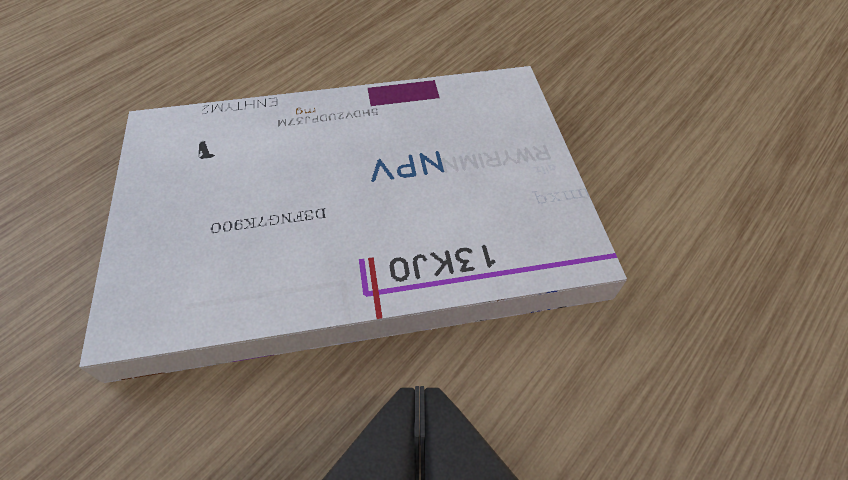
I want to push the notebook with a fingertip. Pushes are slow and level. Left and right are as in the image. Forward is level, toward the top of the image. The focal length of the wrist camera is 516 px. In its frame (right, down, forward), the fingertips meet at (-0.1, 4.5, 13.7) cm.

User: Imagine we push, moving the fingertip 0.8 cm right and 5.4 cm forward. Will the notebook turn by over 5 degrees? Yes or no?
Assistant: Yes

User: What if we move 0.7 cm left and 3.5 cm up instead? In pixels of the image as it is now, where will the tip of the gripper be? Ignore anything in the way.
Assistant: (387, 364)
